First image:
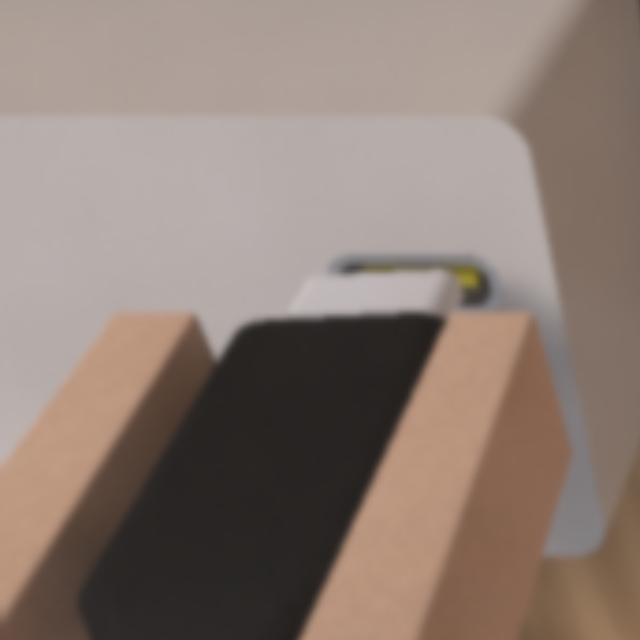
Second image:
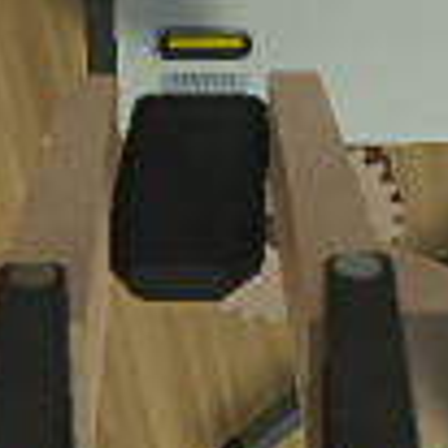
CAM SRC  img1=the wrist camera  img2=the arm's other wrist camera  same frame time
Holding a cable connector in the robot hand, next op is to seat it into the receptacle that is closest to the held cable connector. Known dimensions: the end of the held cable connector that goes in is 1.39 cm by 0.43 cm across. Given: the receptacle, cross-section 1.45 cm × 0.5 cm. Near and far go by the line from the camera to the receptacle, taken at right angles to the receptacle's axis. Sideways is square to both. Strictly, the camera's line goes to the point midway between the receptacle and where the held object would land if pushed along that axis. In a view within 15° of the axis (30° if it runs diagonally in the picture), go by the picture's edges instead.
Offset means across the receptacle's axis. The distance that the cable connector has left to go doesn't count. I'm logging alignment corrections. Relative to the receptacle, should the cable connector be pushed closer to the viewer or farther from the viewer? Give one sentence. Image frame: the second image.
It should be pushed closer to the viewer.

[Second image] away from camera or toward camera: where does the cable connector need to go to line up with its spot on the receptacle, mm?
toward camera, 3.5 mm

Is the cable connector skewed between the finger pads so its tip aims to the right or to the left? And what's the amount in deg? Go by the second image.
5 degrees right

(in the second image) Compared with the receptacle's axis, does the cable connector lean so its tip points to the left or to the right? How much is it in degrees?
5 degrees right

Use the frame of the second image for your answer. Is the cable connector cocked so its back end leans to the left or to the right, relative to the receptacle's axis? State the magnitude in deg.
5 degrees left
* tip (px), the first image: (384, 290)
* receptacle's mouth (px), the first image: (415, 285)
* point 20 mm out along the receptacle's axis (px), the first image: (331, 420)
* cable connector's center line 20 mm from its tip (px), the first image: (314, 431)
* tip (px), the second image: (205, 84)
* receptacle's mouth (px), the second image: (204, 45)
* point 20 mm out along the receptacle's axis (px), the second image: (207, 113)
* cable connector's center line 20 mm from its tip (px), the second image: (195, 158)
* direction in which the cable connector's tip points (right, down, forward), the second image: [0.04, -0.42, 0.91]
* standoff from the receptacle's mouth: 0.58 cm
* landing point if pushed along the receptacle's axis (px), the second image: (205, 65)
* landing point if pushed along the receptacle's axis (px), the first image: (407, 254)
